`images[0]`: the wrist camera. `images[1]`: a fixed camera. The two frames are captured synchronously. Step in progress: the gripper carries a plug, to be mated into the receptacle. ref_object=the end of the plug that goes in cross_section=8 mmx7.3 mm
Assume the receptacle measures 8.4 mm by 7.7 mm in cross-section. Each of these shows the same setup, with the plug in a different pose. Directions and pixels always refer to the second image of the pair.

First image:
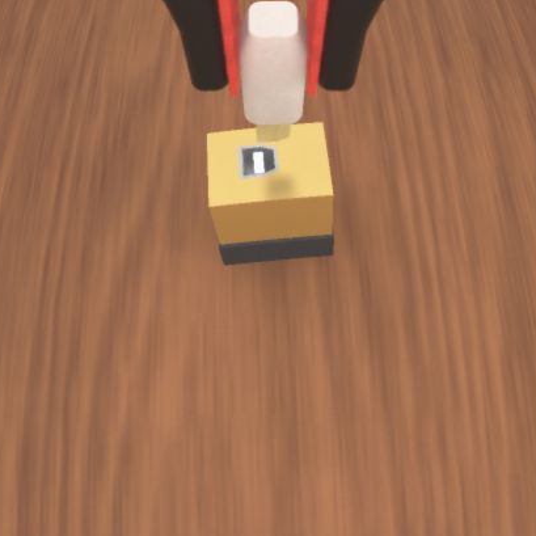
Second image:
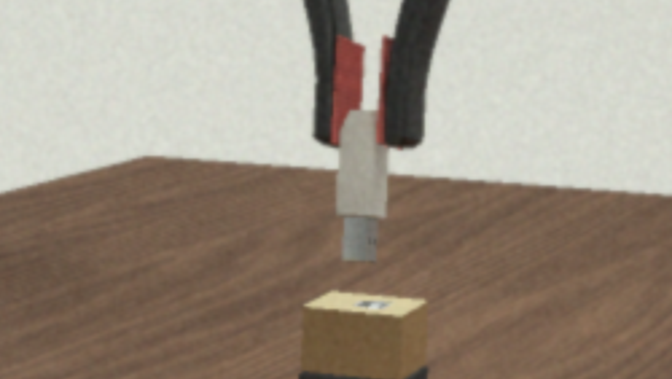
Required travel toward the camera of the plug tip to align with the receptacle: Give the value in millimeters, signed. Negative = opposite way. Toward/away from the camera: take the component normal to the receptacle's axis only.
1
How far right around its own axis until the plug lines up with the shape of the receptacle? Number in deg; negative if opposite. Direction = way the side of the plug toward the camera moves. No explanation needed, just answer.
4

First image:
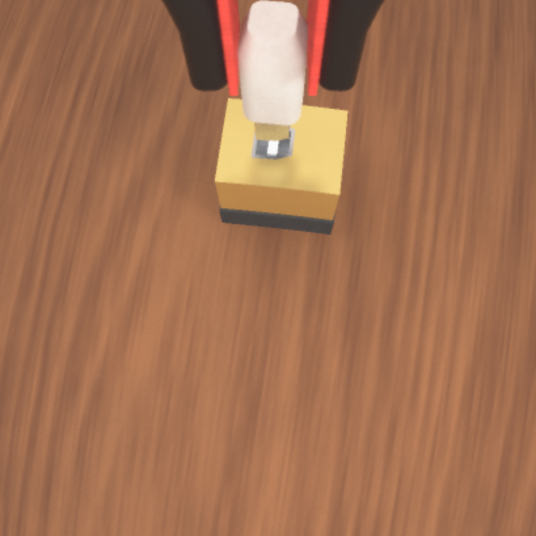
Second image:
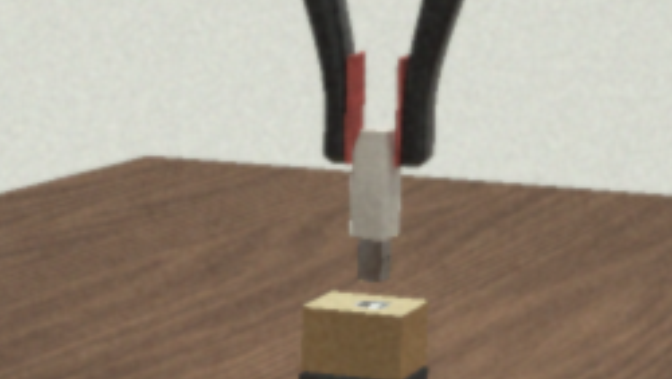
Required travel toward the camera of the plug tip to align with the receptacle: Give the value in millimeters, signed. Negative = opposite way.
0
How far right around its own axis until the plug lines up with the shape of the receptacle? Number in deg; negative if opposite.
0
